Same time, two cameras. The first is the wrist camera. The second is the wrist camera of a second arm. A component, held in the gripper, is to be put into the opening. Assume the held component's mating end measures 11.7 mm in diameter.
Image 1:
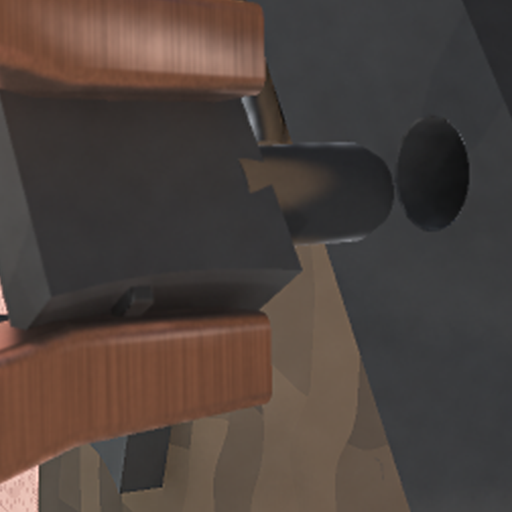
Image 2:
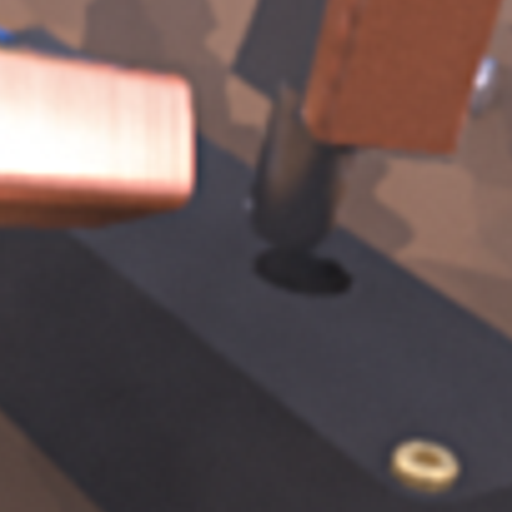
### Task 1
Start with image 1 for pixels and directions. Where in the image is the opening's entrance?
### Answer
[430, 173]
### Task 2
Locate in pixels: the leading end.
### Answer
[370, 190]
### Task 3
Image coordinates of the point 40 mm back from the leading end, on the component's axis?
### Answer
[60, 210]
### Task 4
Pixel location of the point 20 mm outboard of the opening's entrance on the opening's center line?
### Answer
[287, 174]
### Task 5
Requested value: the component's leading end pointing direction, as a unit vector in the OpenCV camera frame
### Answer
[0.87, -0.05, 0.50]
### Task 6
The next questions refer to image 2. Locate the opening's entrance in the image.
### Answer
[303, 271]
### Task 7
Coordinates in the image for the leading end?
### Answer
[286, 233]
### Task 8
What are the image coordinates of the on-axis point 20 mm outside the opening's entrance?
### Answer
[334, 129]
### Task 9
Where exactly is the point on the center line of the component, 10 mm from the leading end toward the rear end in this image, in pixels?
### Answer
[304, 163]
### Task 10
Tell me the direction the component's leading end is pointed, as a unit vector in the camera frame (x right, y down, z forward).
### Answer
[-0.17, 0.83, 0.53]
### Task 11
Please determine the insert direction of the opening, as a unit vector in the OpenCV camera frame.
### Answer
[-0.14, 0.85, 0.50]
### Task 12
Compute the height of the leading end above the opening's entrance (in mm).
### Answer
6.0 mm
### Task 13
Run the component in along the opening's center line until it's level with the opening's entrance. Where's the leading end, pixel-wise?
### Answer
[277, 275]
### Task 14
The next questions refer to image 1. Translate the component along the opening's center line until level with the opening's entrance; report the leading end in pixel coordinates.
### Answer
[410, 189]
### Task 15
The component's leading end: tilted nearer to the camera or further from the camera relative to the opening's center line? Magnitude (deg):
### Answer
Further, 2.0°
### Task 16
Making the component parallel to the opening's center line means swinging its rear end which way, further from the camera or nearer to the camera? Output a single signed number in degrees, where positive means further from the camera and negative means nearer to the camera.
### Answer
2.0
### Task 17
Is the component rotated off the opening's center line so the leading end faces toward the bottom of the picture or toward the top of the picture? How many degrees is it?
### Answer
Up, 2.3°
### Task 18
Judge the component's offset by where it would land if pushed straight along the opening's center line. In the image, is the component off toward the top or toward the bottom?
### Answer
Bottom
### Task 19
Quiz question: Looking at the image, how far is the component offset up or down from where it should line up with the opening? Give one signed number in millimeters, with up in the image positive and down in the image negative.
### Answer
-1.9 mm
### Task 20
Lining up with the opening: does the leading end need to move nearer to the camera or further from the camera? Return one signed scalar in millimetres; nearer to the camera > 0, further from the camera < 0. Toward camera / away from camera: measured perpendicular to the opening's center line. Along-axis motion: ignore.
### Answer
3.8
